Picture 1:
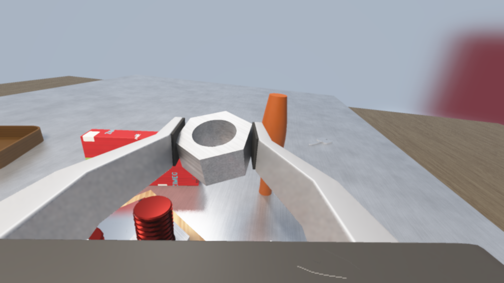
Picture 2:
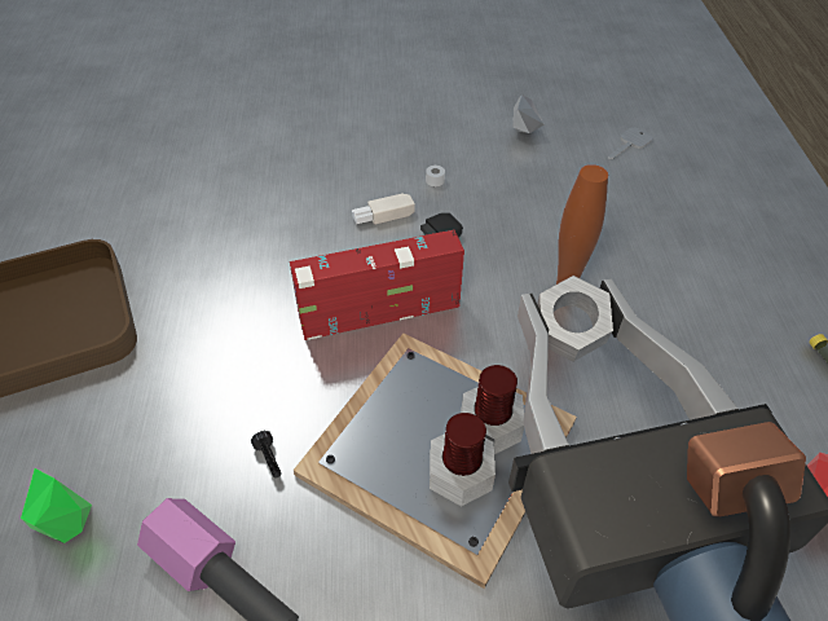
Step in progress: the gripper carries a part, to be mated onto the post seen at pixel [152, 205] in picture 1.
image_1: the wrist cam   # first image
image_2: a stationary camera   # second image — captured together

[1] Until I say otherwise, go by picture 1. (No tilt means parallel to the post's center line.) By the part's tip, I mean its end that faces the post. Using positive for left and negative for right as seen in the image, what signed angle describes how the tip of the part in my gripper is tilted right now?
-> -11.1°

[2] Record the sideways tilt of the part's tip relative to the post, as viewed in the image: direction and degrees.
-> Right, 11.1°

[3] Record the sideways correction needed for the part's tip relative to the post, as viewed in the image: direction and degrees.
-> Left, 11.1°

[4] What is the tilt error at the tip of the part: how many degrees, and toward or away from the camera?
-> 14.7° away from the camera

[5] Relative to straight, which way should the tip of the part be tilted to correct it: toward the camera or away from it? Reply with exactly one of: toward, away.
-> toward

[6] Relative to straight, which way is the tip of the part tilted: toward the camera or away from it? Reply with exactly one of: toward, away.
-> away

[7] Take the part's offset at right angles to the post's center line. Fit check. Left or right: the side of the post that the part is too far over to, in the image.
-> Right

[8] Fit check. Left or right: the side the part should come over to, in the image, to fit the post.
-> Left

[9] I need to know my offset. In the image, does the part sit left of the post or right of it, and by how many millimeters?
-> Right of it, 41.0 mm
